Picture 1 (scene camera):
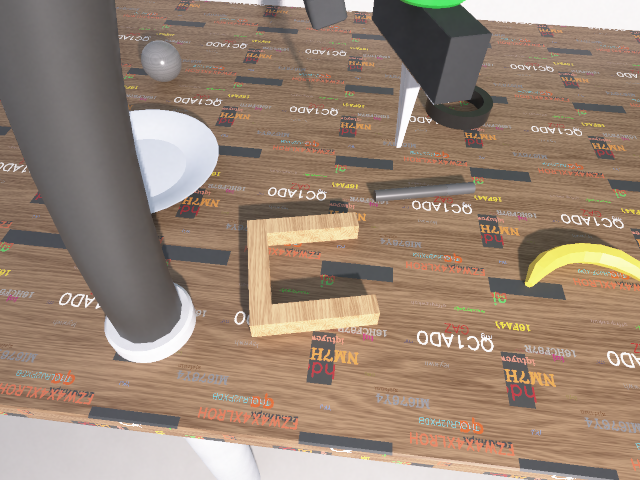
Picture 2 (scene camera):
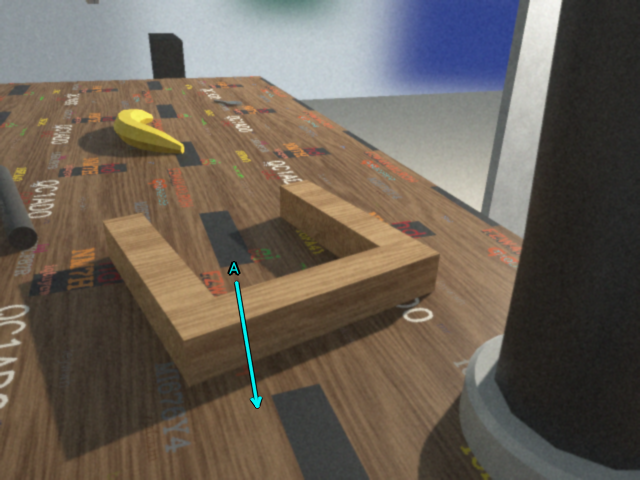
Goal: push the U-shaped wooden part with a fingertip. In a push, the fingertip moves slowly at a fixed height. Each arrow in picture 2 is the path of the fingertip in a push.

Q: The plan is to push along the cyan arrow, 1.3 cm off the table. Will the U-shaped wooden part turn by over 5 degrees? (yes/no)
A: yes
